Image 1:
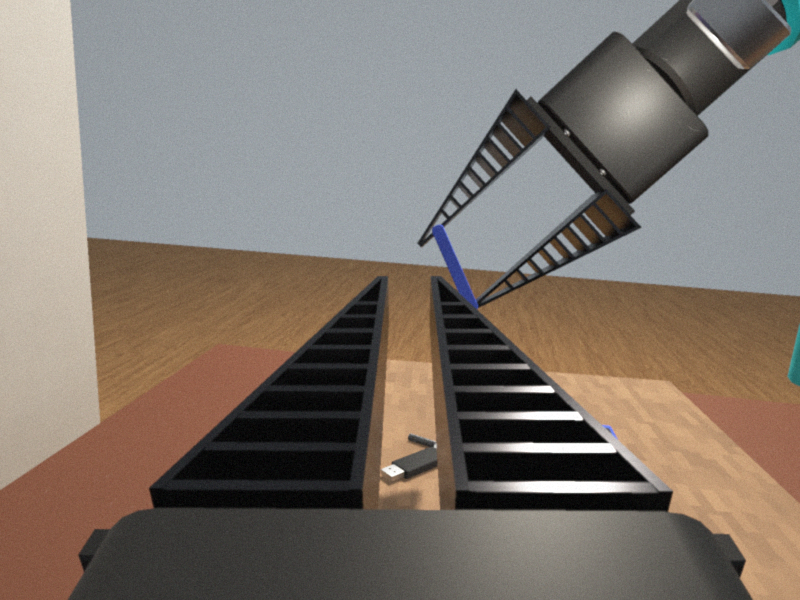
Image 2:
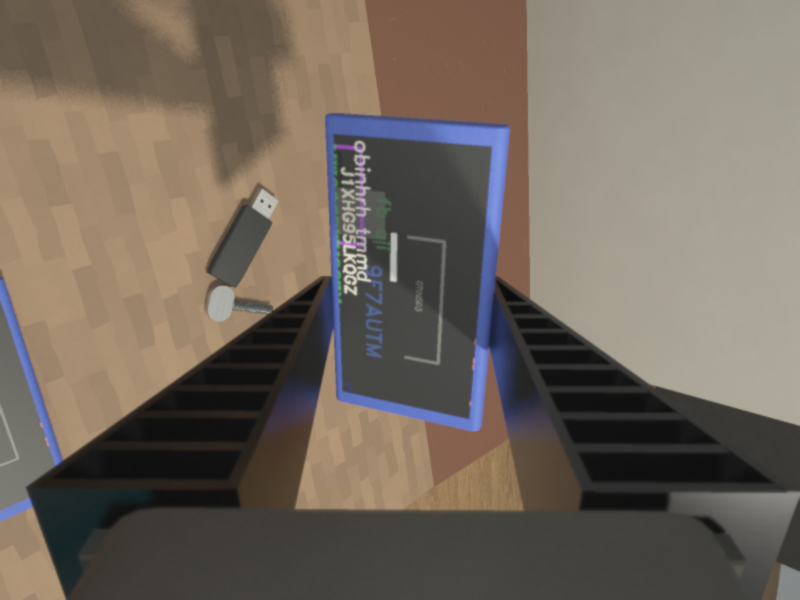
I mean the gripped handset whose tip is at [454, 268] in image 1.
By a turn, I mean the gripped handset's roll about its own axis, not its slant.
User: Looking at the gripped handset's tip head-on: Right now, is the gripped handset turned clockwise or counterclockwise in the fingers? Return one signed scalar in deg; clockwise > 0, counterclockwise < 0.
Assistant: 18
